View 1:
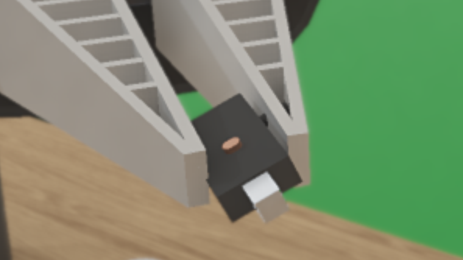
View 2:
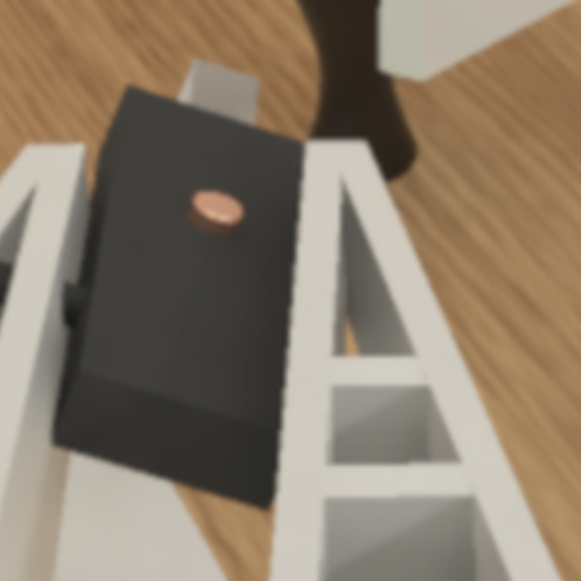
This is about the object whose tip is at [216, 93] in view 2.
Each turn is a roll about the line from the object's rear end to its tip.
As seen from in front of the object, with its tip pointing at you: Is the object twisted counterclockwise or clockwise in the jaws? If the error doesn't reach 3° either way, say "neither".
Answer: Counterclockwise
